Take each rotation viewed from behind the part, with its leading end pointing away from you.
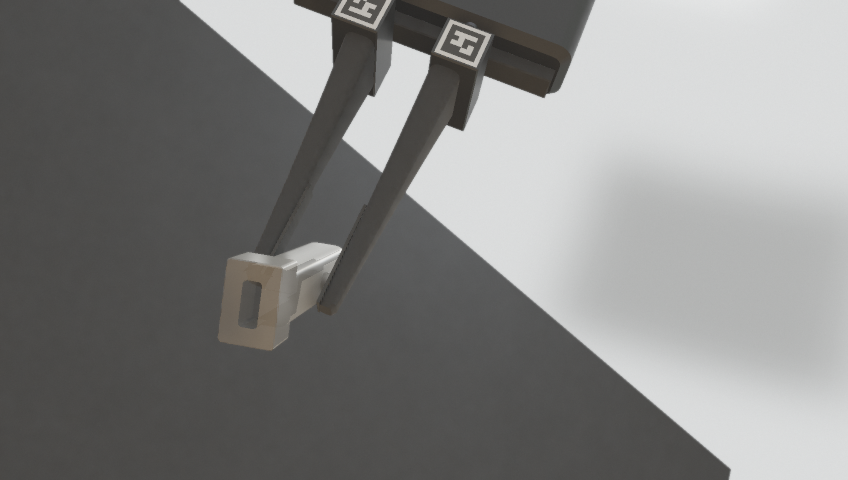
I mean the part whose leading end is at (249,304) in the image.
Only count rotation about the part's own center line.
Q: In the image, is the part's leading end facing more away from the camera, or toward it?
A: toward
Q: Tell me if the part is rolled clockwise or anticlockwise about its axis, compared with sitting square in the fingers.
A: clockwise
